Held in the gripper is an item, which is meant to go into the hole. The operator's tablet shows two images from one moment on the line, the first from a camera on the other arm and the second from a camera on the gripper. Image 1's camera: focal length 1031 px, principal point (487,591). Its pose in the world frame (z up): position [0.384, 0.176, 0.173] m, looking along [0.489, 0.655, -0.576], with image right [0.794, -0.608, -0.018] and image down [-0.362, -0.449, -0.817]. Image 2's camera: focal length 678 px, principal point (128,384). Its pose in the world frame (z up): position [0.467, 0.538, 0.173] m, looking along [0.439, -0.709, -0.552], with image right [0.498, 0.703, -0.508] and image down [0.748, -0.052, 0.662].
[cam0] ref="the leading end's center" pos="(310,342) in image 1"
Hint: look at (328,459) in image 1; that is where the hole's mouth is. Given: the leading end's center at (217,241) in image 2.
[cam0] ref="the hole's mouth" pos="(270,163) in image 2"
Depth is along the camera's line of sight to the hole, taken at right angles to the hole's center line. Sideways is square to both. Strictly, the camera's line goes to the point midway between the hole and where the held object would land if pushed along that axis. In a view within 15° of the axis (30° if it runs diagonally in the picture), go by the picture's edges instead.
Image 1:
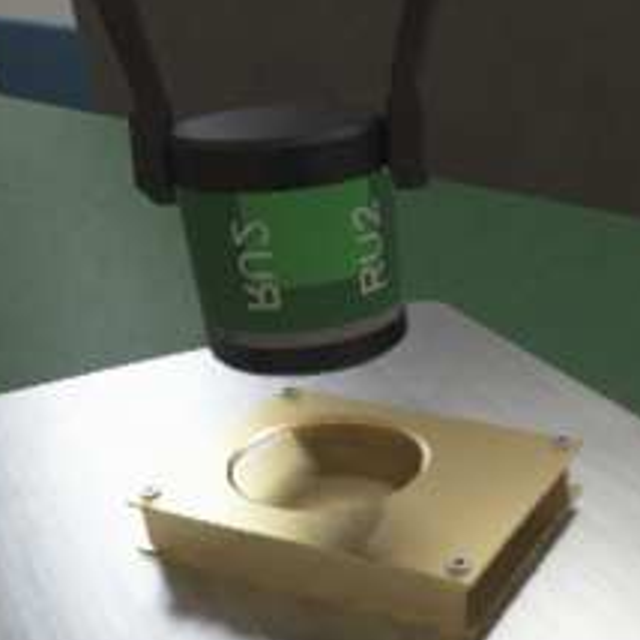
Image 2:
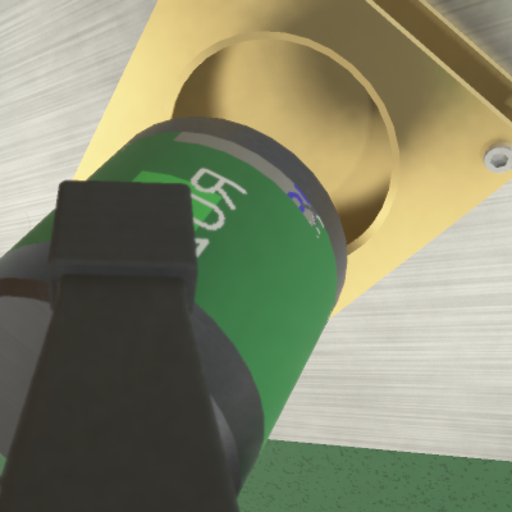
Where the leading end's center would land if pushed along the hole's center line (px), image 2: (281,161)
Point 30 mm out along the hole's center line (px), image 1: (318,370)
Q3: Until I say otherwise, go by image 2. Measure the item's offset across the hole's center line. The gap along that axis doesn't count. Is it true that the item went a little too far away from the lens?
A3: No
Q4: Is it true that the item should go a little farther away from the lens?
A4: Yes
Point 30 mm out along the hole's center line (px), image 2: (220,224)
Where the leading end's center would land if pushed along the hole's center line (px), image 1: (324,455)
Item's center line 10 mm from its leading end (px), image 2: (199,266)
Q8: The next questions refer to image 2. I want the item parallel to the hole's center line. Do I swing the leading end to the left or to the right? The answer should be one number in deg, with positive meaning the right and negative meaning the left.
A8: 1
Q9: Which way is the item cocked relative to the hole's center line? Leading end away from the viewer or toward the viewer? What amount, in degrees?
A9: 3° away
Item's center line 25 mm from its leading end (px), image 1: (297,258)
